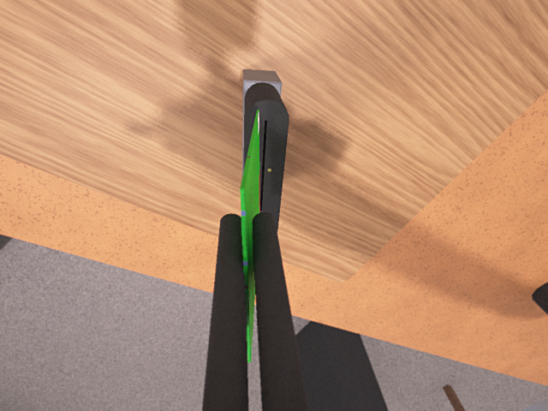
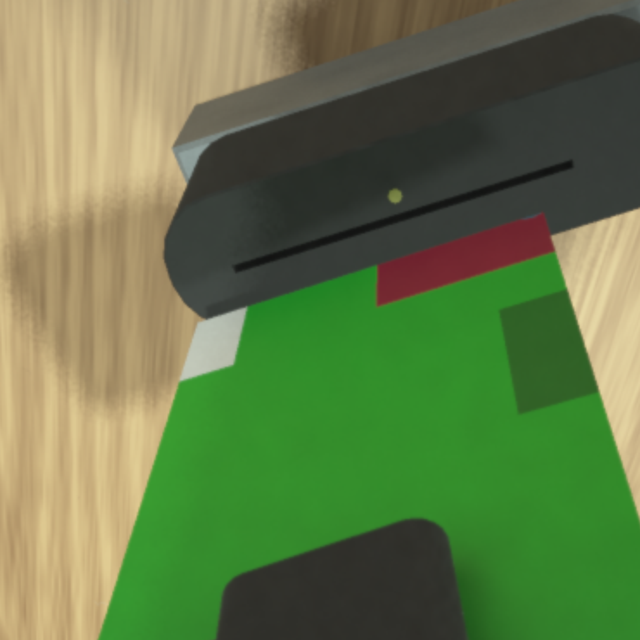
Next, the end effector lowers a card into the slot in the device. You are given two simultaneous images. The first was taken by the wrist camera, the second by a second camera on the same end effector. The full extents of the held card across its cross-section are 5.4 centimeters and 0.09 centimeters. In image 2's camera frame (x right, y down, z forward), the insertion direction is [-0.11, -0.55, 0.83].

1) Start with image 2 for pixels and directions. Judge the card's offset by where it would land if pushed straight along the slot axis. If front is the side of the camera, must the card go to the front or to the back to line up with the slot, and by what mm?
To the front, 4.0 mm.

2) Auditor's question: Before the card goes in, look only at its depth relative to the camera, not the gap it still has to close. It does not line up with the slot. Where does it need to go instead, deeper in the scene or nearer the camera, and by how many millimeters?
Nearer the camera, 4.0 mm

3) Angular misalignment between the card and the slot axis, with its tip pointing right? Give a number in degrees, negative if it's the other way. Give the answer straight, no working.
+4.9

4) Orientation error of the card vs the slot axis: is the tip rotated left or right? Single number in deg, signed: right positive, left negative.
+4.9

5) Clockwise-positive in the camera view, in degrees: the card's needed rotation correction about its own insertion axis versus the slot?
2.9°

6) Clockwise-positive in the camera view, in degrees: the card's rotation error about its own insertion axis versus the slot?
-2.9°

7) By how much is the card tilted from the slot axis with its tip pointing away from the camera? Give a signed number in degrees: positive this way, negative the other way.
-6.0

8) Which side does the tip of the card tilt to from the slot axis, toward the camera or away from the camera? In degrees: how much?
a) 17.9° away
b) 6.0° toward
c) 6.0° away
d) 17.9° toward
b

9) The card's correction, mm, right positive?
6.8 mm

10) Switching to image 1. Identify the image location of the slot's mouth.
(263, 169)

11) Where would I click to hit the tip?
(258, 165)

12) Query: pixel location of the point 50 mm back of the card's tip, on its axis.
(254, 215)

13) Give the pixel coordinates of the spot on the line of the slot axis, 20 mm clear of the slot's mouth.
(265, 188)

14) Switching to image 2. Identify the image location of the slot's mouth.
(401, 217)

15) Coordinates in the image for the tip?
(365, 271)

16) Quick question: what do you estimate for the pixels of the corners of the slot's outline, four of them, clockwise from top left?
(238, 263), (566, 161), (567, 169), (241, 271)

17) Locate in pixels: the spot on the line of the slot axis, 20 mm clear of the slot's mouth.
(413, 262)

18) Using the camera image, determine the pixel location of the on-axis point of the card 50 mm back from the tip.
(356, 491)

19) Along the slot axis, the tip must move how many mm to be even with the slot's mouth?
9.1 mm

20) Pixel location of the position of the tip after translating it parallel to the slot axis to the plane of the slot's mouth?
(363, 250)

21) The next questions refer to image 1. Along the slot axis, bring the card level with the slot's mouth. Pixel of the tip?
(257, 157)

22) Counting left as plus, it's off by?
1.9 mm

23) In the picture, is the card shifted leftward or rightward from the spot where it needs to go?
It's shifted leftward.
